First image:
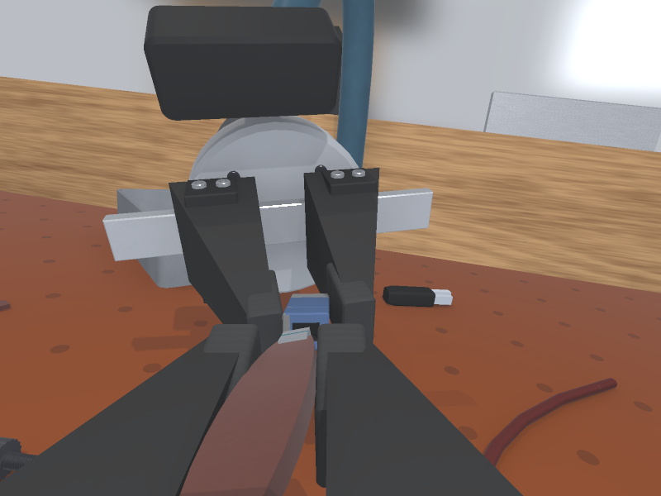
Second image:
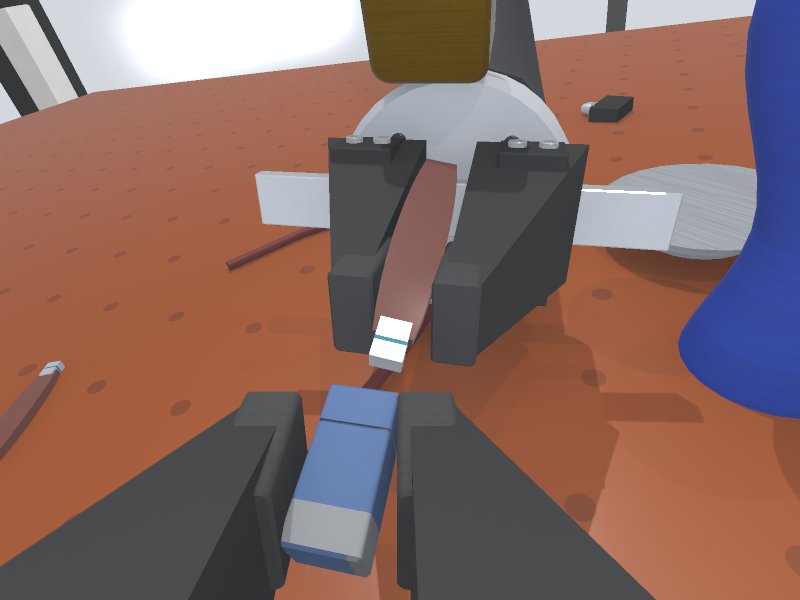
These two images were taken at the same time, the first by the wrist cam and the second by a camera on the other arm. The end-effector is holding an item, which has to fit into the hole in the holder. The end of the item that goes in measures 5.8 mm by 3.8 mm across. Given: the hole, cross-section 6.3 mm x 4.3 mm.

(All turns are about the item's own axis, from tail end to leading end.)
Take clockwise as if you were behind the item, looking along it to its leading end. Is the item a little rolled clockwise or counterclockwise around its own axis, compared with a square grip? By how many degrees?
10° counterclockwise

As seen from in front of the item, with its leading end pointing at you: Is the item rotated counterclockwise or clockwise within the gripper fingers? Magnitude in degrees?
10° clockwise
